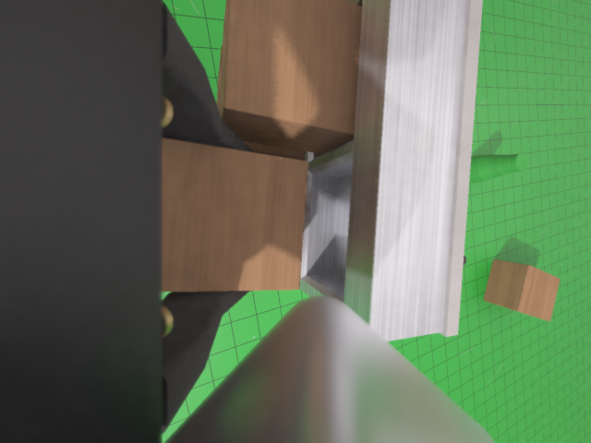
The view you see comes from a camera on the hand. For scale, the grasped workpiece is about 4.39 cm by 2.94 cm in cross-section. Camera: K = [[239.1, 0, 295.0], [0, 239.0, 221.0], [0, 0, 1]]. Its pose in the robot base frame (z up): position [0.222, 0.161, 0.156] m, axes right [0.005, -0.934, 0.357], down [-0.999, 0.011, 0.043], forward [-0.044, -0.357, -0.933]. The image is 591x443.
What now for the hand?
Swing the grasped workpiece's rear end 3.2 deg toward the camera, pivoting on its leading end. Roll it 2.2 deg clockwise, as seen from its rear end. Shift the grasped workpiece 2.7 mm toward the camera. Then guide it straight in.
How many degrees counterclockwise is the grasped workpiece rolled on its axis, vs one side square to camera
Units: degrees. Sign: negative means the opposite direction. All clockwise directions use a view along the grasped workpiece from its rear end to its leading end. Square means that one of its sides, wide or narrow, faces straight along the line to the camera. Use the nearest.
0.4
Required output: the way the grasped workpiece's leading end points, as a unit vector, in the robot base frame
[-0.08, -0.99, 0.06]
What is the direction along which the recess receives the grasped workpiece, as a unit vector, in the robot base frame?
[-0.06, -1.00, 0.00]
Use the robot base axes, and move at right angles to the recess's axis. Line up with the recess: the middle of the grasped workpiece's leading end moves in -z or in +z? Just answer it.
+z
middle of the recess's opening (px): (322, 227)
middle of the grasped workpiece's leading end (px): (291, 224)
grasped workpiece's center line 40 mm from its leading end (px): (182, 216)
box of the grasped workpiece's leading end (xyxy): [279, 163, 308, 288]
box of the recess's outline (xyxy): [302, 159, 349, 300]
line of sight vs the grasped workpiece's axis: 73.0 deg
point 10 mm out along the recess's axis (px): (299, 226)
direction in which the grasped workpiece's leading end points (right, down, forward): [0.95, 0.07, 0.30]
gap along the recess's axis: 12.1 mm
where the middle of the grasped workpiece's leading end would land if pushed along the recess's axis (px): (319, 225)
